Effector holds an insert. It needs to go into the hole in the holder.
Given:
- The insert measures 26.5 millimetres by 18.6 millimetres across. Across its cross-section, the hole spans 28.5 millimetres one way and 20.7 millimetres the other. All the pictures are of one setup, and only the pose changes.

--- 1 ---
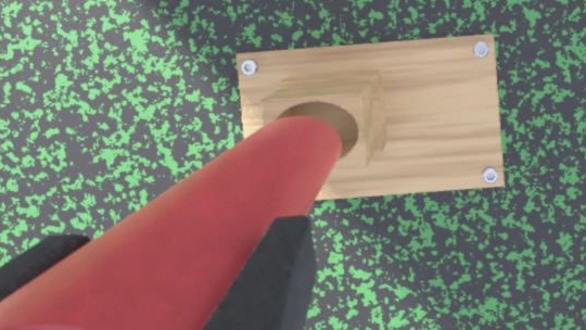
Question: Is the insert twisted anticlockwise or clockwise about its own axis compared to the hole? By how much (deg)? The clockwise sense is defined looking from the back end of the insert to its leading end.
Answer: 0 degrees
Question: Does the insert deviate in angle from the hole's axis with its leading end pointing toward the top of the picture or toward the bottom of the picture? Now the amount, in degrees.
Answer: 4 degrees down
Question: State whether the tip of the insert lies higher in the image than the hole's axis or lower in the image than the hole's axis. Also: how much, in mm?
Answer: 1 mm higher

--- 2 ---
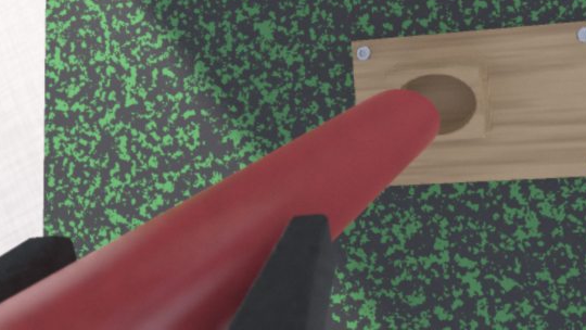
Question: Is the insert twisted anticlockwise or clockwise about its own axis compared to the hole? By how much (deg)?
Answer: 11 degrees anticlockwise
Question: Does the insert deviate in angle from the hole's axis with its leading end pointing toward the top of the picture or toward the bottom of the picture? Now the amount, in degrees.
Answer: 9 degrees up
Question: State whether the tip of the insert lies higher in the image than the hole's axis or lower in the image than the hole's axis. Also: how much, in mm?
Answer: 0 mm

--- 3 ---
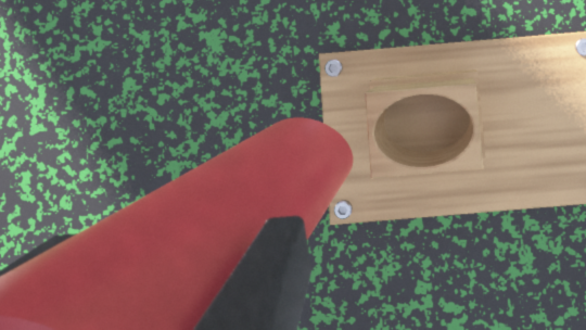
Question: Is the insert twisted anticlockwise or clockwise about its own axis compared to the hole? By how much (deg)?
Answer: 24 degrees clockwise
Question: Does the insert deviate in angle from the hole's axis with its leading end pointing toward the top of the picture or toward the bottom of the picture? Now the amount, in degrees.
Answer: 2 degrees up
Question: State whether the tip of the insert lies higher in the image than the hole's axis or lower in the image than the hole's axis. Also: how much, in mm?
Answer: 6 mm lower
